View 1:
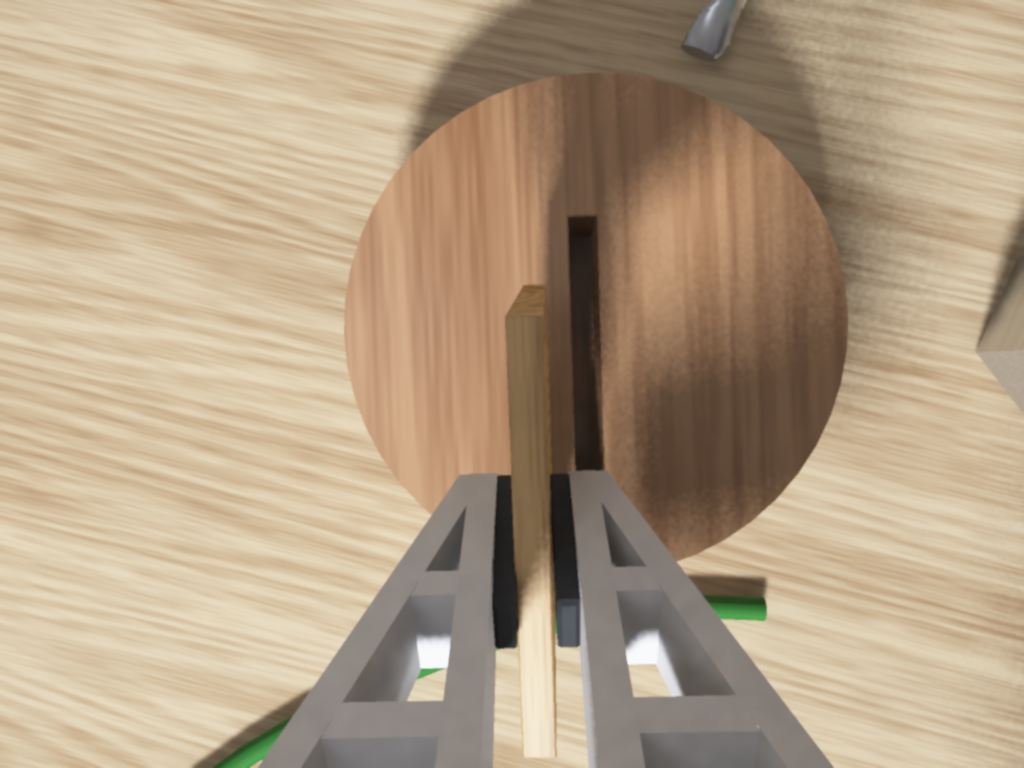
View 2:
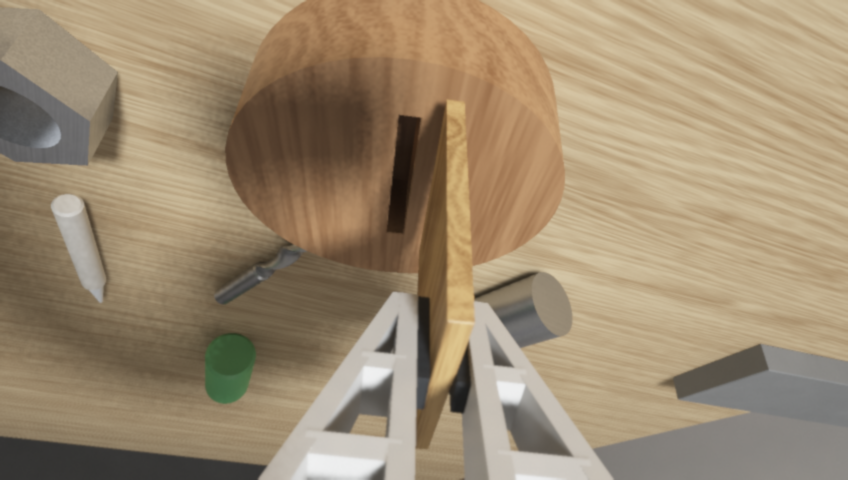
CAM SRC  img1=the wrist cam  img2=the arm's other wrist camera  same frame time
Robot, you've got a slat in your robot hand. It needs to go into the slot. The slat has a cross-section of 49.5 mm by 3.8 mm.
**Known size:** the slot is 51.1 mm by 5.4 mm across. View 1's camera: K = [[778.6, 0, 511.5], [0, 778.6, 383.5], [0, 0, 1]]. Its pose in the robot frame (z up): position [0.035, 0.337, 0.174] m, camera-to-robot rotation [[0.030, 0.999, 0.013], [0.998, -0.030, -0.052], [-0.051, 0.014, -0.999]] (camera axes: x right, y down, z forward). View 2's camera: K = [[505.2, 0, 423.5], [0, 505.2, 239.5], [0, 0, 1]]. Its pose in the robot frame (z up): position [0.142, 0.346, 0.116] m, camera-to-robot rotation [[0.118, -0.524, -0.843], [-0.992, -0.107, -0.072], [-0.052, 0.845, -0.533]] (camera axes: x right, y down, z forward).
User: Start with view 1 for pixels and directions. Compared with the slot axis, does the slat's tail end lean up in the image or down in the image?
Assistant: Down
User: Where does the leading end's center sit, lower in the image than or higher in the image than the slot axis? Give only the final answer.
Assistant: Lower
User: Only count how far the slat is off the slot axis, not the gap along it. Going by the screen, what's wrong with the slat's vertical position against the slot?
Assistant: It's low
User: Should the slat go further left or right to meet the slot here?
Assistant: right
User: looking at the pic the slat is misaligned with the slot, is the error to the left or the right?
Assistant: to the left
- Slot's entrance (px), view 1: (586, 353)
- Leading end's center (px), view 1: (539, 426)
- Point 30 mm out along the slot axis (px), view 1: (595, 348)
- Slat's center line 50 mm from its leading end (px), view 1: (533, 531)
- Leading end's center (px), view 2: (438, 186)
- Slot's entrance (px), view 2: (401, 184)
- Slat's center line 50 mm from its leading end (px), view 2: (436, 372)
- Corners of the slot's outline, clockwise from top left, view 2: (398, 115), (421, 118), (403, 234), (386, 232)
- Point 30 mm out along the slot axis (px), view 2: (391, 279)
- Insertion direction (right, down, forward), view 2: [0.05, -0.84, 0.53]
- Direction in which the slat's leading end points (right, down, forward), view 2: [0.03, -0.74, 0.67]
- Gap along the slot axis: 10 mm
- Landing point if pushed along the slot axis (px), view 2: (439, 157)
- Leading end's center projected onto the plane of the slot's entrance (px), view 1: (540, 422)
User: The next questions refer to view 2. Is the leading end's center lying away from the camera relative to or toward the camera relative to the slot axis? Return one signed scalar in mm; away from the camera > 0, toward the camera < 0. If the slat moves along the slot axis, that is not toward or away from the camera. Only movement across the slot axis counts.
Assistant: -12
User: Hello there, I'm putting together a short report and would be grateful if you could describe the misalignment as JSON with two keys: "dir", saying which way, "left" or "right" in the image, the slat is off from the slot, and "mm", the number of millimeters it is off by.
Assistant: {"dir": "right", "mm": 10}
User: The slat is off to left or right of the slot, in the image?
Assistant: Right
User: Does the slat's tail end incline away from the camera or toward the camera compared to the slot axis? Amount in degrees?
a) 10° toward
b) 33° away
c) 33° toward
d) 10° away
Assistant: a
